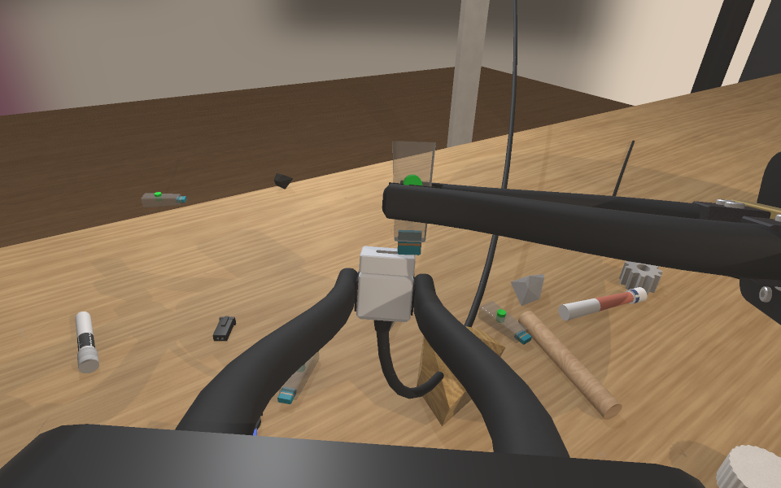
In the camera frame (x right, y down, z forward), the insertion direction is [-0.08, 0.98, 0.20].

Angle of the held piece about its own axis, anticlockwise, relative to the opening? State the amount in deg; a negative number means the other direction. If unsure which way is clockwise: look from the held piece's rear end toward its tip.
1

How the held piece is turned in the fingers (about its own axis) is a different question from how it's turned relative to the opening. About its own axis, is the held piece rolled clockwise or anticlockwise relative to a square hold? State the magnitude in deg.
anticlockwise, 18°

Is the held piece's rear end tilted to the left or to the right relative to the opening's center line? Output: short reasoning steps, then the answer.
Tip at (409, 253)
30 mm back along its center line: (412, 169)
If it were straight, that would be at (416, 169)
The difference has a component of 3.6 px to the left
At about 2.89 px/mm, that's 3.6 / 2.89 = 1.2 mm
Its rear end leans asin(1.2 / 30) = 2° that way, so its tip points to the right
So: left

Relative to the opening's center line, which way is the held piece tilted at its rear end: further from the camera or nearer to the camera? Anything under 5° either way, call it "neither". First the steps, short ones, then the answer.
If it were straight, the held piece would be seen about 77° from end-on
It's seen about 77° from end-on
Its rear end leans 77 - 77 = 0°
So: neither

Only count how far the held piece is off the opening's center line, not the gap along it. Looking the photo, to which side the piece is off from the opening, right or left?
Right

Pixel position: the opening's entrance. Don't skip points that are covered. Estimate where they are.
(388, 252)

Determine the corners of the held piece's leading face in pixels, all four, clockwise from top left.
(397, 252), (419, 252), (420, 255), (398, 254)

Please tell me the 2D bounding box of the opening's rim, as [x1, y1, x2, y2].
[376, 249, 399, 254]

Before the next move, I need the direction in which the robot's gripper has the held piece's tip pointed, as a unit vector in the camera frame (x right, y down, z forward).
[-0.04, 0.98, 0.20]

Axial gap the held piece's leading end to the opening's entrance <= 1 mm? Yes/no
yes

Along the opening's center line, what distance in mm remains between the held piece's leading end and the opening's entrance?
0.3 mm

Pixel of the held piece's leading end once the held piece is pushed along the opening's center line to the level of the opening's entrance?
(408, 254)

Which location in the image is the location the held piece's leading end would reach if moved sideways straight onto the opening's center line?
(388, 251)
